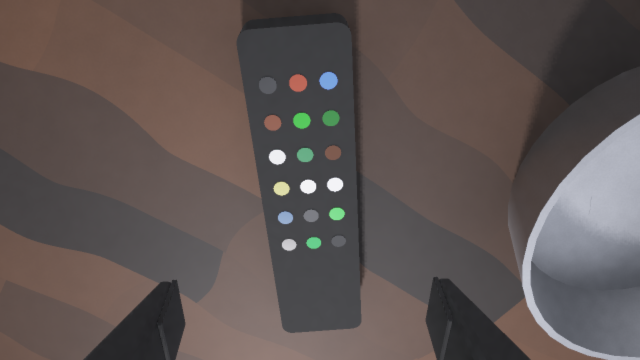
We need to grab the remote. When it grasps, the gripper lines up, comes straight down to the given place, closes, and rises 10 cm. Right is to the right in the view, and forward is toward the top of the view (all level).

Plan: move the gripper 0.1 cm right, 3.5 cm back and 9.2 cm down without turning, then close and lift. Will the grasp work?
Yes.

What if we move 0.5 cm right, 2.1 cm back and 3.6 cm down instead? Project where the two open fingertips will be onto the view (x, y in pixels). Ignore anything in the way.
(227, 271) and (414, 269)
